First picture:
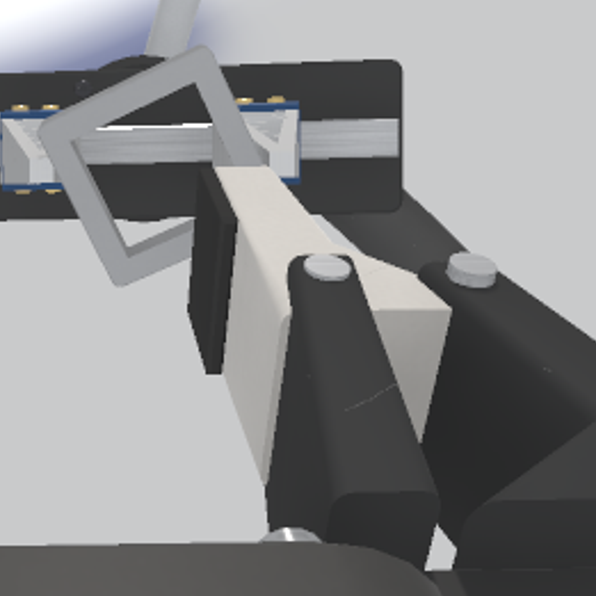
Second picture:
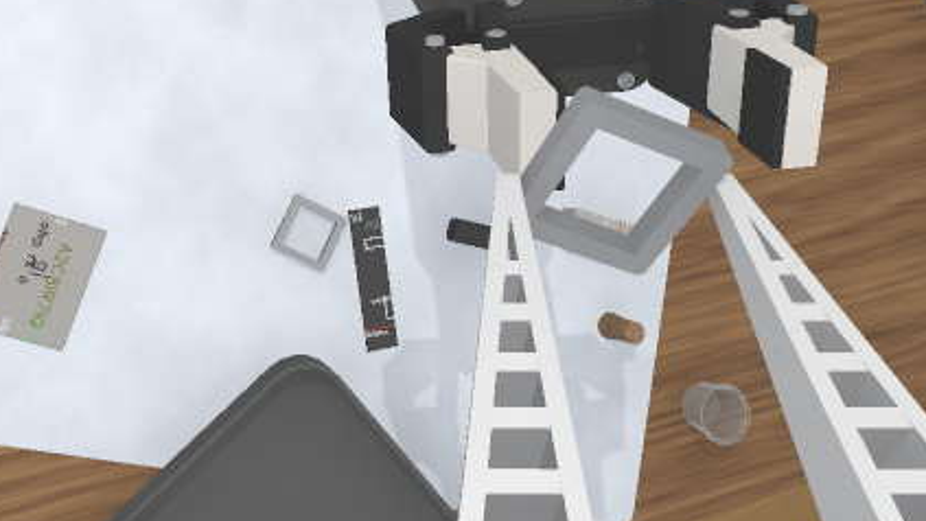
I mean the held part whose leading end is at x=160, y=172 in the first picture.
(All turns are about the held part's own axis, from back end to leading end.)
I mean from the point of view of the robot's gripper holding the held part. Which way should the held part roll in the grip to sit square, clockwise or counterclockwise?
Counterclockwise

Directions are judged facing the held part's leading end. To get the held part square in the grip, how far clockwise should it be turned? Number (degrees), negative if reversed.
24.0

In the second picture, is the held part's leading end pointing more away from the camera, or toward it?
Away

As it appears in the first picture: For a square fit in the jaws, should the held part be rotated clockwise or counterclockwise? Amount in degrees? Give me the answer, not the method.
Clockwise, 24.0°
